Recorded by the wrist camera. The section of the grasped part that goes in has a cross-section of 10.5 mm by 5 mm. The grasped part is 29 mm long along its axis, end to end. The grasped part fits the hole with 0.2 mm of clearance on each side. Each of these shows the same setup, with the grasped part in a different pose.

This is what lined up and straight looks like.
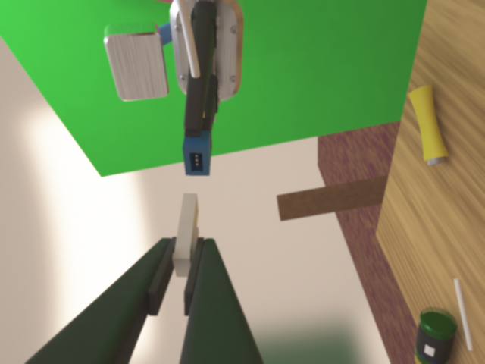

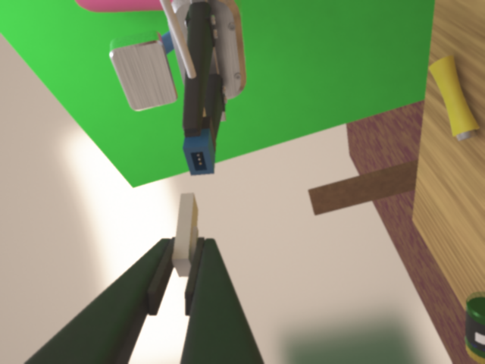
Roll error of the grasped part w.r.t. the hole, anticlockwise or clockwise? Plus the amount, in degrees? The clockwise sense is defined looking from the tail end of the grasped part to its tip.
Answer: 2° clockwise
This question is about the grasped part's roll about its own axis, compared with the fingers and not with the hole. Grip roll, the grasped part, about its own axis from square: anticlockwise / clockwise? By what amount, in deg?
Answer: 6° anticlockwise
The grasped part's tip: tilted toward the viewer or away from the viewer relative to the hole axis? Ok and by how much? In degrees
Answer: 0°
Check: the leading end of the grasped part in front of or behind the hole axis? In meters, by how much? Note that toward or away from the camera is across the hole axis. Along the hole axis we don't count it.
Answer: 0.0003 m in front
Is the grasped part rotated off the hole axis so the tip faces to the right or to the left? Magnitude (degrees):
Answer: 2° left

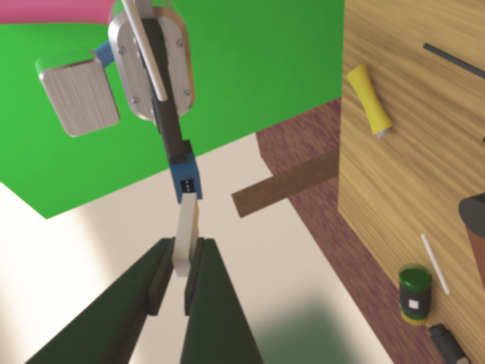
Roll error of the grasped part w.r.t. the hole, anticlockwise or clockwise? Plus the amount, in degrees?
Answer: 1° anticlockwise
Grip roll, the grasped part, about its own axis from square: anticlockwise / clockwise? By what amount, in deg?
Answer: 3° anticlockwise
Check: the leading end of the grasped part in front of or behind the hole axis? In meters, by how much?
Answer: 0.0028 m in front
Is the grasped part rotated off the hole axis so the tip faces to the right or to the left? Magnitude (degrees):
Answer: 16° right

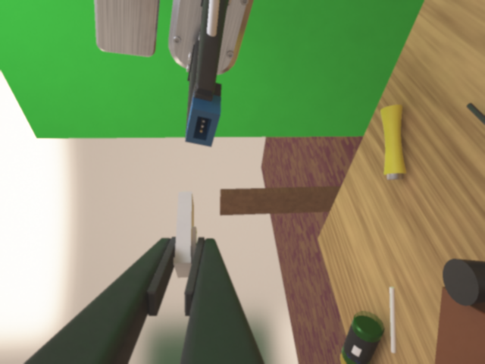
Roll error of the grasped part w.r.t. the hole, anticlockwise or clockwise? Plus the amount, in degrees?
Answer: 14° anticlockwise
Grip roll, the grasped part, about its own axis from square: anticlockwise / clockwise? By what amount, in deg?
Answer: 0°
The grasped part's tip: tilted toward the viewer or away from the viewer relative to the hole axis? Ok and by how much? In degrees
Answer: 5° toward
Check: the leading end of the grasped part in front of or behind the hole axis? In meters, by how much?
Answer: 0.0177 m behind
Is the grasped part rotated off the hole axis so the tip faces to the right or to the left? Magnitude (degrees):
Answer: 4° left

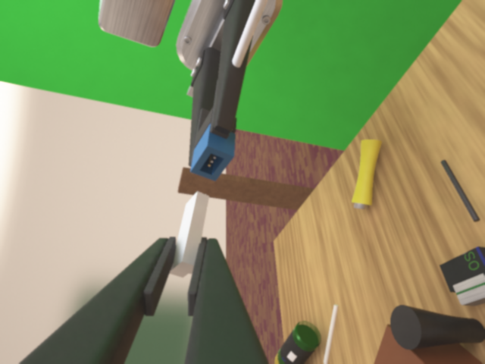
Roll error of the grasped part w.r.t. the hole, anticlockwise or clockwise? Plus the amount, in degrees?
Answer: 3° clockwise
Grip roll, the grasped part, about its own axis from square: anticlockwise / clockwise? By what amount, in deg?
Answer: 29° clockwise
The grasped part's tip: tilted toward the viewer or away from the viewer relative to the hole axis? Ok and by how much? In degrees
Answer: 1° toward
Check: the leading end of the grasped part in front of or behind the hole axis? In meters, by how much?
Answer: 0.0104 m behind
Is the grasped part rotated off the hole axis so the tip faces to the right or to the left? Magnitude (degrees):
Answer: 3° right

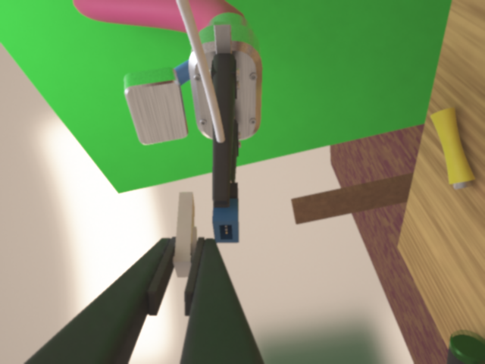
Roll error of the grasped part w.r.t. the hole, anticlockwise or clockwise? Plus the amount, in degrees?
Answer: 3° clockwise
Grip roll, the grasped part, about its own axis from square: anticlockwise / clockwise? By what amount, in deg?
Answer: 0°
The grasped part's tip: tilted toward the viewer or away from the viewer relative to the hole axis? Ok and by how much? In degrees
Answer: 4° toward
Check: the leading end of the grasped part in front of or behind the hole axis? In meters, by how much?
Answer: 0.0208 m in front
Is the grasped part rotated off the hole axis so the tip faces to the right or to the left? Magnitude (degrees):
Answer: 4° left
